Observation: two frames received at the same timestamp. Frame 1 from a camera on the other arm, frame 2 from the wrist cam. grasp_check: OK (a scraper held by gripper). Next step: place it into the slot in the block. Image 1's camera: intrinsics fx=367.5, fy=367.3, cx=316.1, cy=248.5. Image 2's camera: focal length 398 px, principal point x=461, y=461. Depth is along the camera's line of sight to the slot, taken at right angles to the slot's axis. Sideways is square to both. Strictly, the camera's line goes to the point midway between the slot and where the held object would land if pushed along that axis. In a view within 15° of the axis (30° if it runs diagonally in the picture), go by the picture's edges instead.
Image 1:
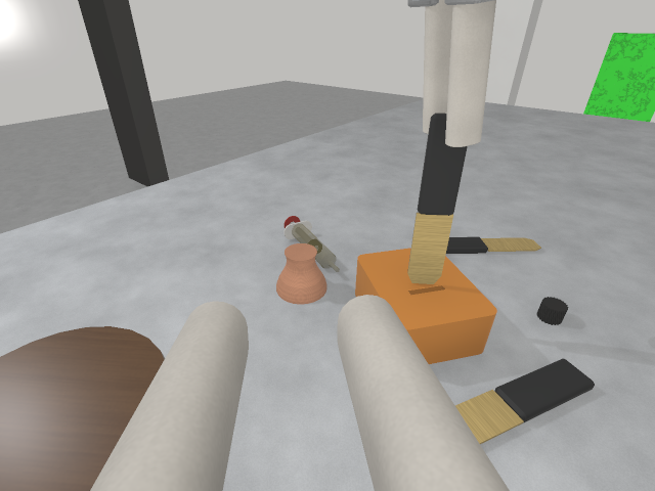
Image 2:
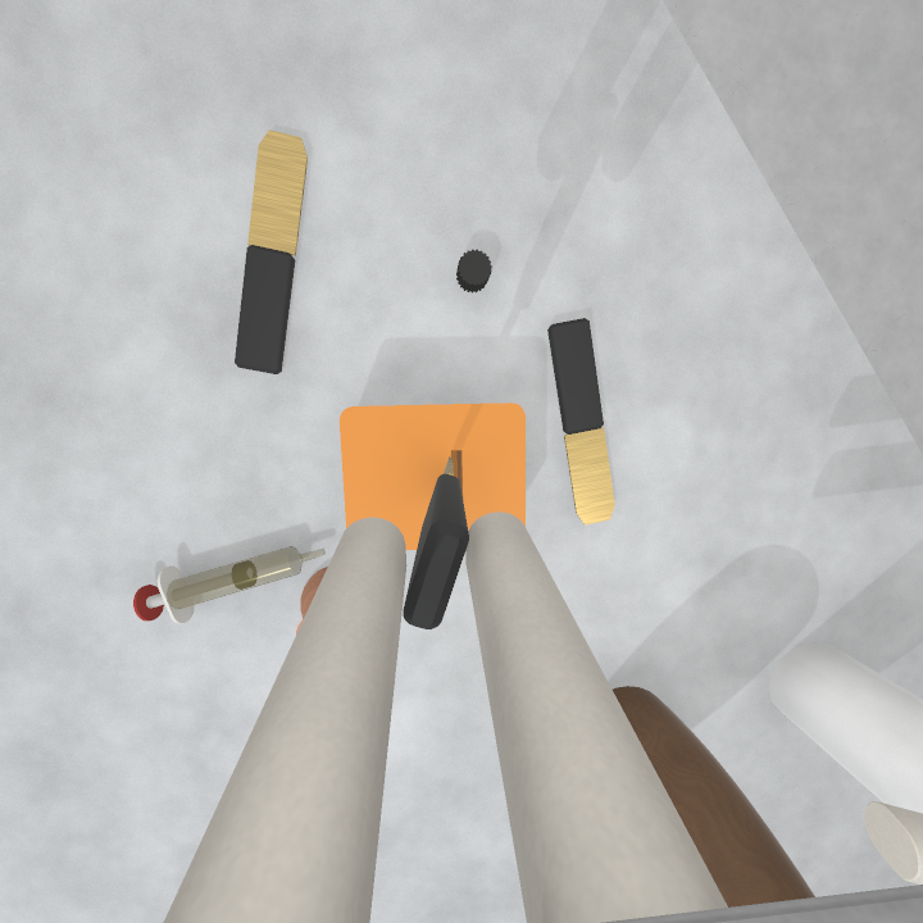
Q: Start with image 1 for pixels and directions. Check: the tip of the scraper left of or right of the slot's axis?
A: left

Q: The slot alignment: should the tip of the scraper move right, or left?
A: right

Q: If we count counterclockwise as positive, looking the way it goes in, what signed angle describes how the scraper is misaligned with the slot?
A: -19°

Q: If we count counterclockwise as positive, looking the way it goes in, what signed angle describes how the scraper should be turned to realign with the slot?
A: 19°

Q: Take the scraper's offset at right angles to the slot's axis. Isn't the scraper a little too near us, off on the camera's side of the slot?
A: No

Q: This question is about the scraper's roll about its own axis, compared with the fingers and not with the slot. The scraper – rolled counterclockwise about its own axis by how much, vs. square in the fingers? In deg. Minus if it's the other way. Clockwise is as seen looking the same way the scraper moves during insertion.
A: -19

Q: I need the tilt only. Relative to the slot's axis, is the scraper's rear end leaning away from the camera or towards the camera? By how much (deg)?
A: 2° away

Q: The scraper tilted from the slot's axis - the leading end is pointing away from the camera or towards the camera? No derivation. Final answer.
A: towards
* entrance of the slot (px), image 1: x=427, y=289
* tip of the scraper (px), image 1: x=422, y=283
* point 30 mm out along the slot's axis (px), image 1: x=434, y=253
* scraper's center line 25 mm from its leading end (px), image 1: x=427, y=253
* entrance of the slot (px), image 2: x=456, y=477
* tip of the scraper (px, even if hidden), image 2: x=443, y=478
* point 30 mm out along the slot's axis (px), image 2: x=461, y=490
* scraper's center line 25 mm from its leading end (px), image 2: x=442, y=488
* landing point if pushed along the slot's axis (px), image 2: x=443, y=478
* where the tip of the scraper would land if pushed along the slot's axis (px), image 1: x=422, y=284
